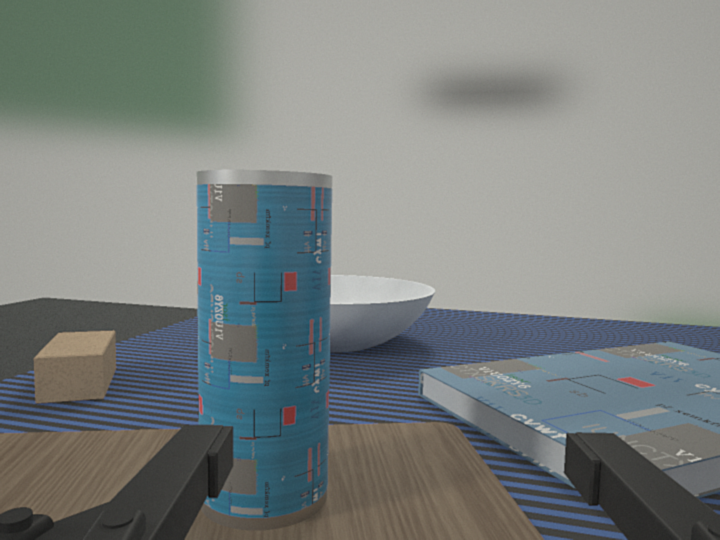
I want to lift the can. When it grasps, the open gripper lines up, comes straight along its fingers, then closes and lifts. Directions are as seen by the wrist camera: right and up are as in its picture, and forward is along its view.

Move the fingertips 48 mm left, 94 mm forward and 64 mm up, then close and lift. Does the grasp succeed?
Yes

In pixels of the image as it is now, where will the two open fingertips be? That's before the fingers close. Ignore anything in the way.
[163, 209] and [354, 213]

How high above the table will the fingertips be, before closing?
119 mm
